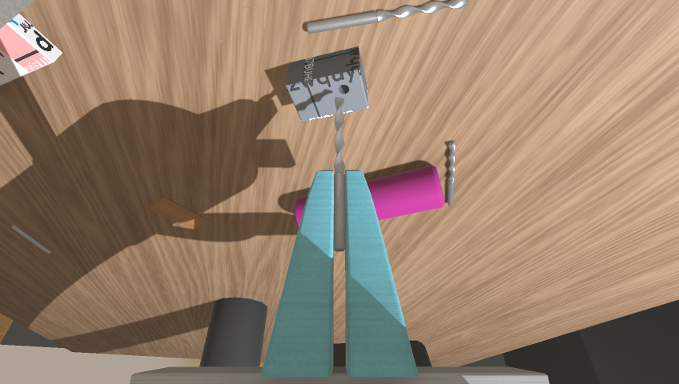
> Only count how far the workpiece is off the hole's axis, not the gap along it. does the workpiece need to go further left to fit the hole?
no
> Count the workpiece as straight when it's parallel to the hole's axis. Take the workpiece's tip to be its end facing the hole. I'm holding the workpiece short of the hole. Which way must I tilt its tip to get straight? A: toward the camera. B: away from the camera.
B
